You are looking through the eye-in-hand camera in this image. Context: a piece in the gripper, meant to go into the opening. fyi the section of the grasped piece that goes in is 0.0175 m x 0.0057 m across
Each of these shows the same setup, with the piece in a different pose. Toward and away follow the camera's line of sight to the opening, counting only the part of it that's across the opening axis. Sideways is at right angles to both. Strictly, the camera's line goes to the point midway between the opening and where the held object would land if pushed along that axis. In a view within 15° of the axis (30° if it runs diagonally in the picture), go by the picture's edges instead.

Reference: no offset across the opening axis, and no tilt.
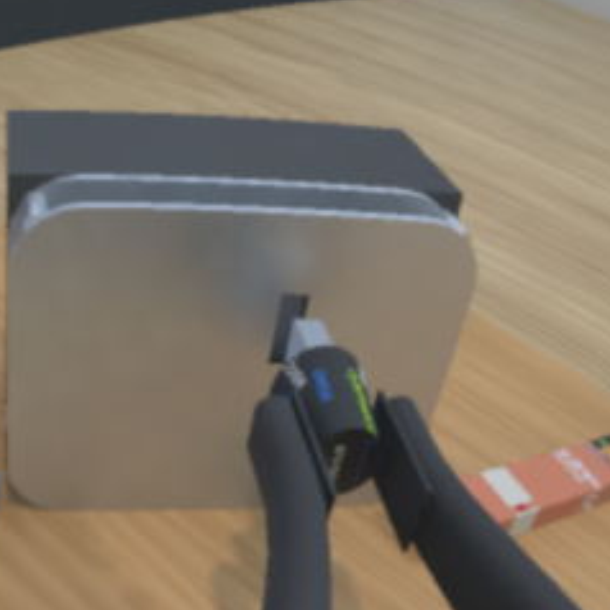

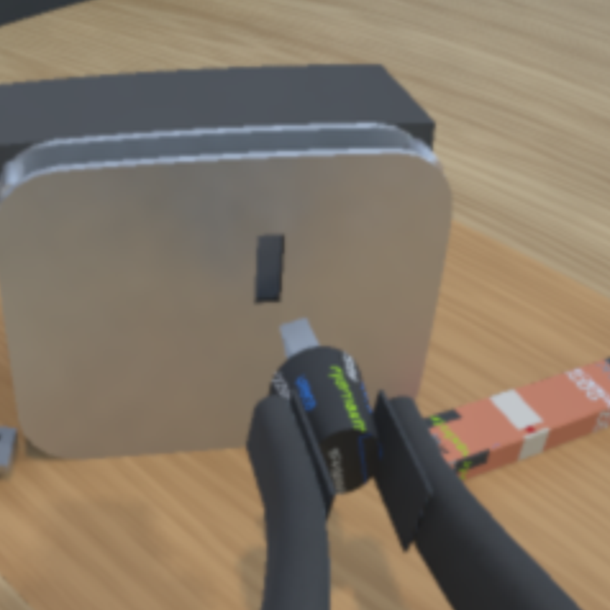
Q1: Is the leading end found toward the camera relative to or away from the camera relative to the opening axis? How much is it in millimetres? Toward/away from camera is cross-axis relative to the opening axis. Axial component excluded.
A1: away, 7.0 mm

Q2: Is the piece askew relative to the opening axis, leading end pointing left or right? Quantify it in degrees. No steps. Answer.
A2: left, 2.4°

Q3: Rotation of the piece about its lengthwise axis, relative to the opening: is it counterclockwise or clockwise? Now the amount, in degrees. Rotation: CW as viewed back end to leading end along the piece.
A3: counterclockwise, 13.9°

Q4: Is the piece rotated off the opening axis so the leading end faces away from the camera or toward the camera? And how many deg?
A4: away, 1.3°

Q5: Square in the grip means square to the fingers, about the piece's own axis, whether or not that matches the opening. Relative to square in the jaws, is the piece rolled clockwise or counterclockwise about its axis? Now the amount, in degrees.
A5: counterclockwise, 20.8°

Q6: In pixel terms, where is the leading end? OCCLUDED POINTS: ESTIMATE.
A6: (298, 353)

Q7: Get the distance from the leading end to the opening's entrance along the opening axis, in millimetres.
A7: 22.3 mm
